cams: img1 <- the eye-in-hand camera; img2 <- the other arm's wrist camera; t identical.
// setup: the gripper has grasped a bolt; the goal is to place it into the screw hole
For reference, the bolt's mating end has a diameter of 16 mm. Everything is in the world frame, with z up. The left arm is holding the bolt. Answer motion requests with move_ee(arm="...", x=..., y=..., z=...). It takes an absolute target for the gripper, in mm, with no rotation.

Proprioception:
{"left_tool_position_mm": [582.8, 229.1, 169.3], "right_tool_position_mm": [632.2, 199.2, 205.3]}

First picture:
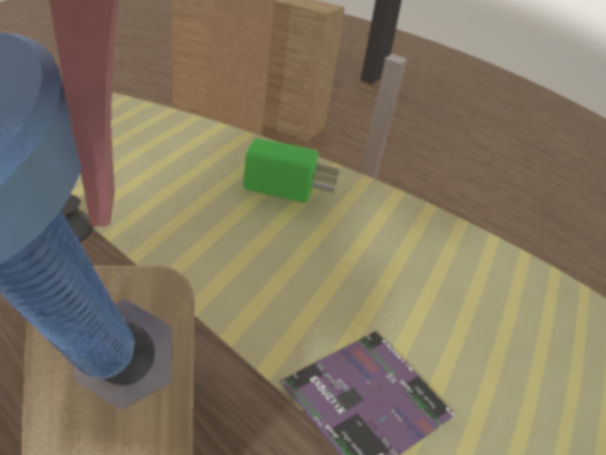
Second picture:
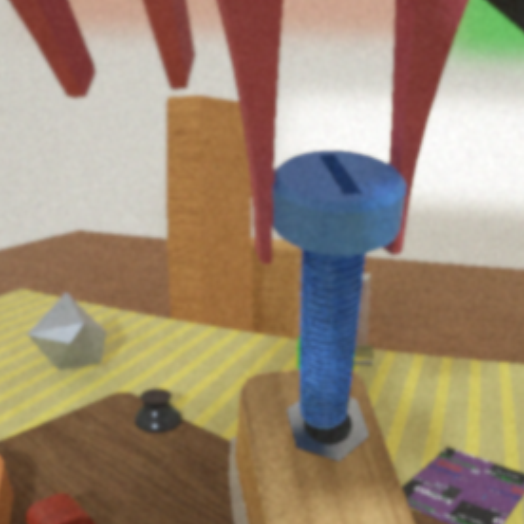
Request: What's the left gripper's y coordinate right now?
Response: 229.1
